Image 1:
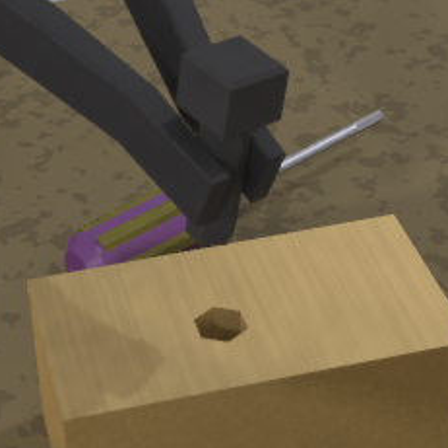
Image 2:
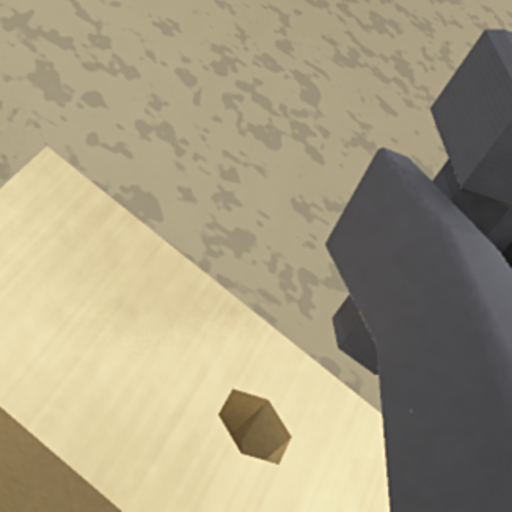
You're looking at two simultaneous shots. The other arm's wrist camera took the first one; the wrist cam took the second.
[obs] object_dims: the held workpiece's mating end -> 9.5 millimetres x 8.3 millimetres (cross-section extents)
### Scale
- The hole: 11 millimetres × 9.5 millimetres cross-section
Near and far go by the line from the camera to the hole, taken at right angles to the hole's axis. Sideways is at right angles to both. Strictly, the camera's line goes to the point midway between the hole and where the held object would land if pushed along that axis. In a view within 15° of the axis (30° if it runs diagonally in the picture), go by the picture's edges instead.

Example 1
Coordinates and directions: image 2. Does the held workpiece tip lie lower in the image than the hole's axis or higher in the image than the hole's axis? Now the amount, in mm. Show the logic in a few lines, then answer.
Leading end at [367, 343], hole at [255, 425]
Gap along the axis ≈ 22.1 mm
Pushed straight in, it lands at [261, 438]
Its miss has a component of 13.5 px down in the image
Scale that way ≈ 8.38 px/mm
Offset = 13.5 / 8.38 = 1.6 mm
Answer: Lower, 1.6 mm

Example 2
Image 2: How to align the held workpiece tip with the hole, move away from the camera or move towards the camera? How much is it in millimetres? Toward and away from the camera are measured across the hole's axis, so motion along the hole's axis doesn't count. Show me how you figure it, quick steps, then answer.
Image 2: leading end at [367, 343], hole at [255, 425]
Image 1: leading end at [210, 231], hole at [220, 324]
Let g be the gap along the axis, d the offset away from image 2's camera, and s the offset downward in image 2
s ≈ 1.6 mm
In image 2 it looks 15.7 mm out along the axis: 0.74 g + 0.68 d - 0.01 s = 15.7
In image 1 it looks 17.3 mm out along the axis: 0.76 g - 0.65 d - 0.01 s = 17.3
Solving: g = 22.0 mm, d = -0.9 mm
Answer: Away, 0.9 mm

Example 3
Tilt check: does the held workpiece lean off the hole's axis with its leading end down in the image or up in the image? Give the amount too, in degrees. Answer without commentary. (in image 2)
Down, 8°
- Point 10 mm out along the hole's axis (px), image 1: [219, 284]
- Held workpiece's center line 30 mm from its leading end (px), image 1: [230, 96]
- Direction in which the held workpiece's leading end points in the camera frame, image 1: [-0.09, 0.81, 0.58]
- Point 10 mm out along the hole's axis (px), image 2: [300, 385]
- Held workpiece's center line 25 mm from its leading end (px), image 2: [493, 181]
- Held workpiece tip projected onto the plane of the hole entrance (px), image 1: [212, 321]
